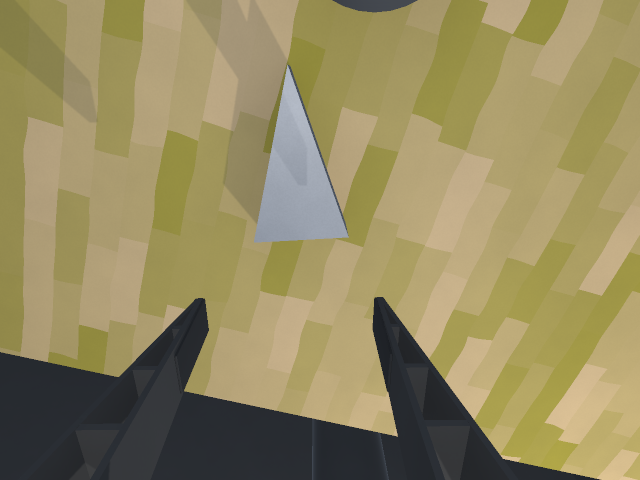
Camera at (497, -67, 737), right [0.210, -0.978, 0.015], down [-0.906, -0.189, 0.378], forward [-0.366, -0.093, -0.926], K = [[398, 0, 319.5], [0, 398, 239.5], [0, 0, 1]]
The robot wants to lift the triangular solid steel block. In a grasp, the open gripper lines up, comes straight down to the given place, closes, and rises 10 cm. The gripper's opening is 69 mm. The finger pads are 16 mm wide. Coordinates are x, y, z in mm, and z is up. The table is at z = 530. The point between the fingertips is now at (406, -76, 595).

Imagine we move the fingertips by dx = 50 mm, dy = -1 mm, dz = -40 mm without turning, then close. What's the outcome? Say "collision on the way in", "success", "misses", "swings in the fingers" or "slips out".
misses

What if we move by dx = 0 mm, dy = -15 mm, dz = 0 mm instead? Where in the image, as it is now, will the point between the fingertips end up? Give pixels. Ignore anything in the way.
(325, 320)

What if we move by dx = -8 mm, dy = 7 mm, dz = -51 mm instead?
(279, 271)

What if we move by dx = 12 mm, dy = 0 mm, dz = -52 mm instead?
(300, 239)

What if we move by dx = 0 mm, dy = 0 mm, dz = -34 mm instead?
(294, 275)

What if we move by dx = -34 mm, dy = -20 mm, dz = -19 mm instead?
(319, 357)

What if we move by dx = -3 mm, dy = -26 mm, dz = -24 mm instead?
(346, 302)

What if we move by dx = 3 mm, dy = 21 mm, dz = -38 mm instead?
(253, 259)

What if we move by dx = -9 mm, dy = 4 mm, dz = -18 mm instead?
(279, 306)
